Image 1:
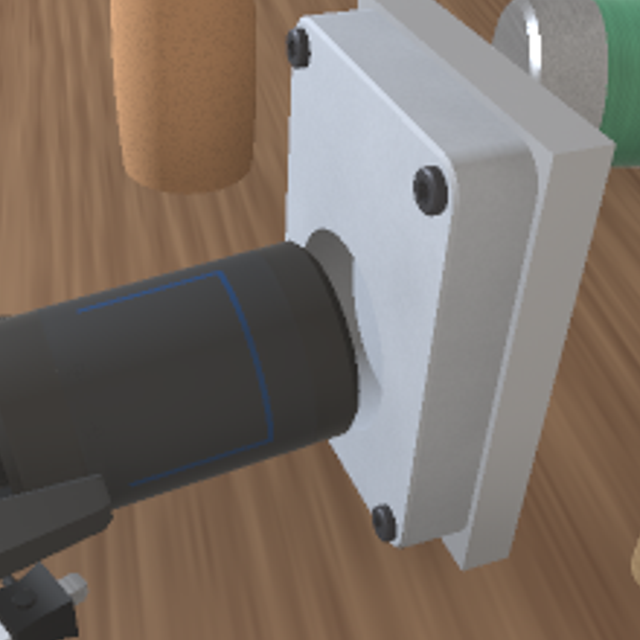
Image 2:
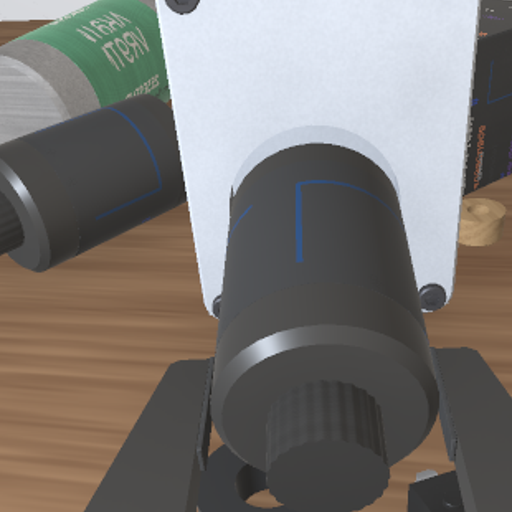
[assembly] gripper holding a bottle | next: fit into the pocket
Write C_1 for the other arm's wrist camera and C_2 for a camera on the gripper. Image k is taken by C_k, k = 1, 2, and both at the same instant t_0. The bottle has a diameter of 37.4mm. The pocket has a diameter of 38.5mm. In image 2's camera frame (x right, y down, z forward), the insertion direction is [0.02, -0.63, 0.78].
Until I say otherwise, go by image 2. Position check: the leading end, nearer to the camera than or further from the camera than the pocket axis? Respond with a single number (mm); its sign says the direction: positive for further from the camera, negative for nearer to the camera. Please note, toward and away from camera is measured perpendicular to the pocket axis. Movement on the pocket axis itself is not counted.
0
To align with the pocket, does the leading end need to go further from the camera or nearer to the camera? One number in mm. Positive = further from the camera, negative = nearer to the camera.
0
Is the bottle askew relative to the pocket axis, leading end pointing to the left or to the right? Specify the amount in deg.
0°
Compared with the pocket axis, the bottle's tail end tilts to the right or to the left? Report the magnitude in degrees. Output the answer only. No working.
0°
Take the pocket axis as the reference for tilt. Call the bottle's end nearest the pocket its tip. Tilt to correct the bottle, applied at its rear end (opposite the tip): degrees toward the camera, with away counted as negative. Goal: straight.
6°
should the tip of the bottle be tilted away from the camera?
yes
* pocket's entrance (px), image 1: (338, 330)
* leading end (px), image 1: (322, 335)
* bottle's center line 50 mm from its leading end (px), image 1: (59, 414)
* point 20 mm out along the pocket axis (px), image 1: (237, 352)
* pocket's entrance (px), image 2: (314, 210)
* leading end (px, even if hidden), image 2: (314, 218)
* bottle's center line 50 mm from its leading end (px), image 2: (322, 374)
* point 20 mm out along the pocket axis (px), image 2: (316, 254)
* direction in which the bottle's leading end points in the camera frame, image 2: [0.01, -0.70, 0.71]
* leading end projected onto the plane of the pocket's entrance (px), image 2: (314, 211)
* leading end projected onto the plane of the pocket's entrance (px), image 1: (338, 331)
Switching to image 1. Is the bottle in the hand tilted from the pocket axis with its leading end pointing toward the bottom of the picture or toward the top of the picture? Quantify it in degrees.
up, 4°
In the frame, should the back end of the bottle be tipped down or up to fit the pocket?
up
